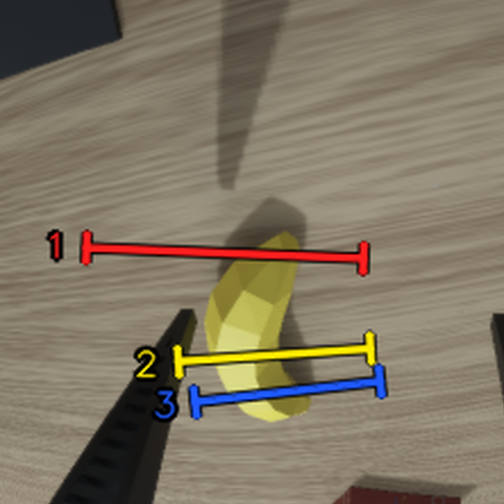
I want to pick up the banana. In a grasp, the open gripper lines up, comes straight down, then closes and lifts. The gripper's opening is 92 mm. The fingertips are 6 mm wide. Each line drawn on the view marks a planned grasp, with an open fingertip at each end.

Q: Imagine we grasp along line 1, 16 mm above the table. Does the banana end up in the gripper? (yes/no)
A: no
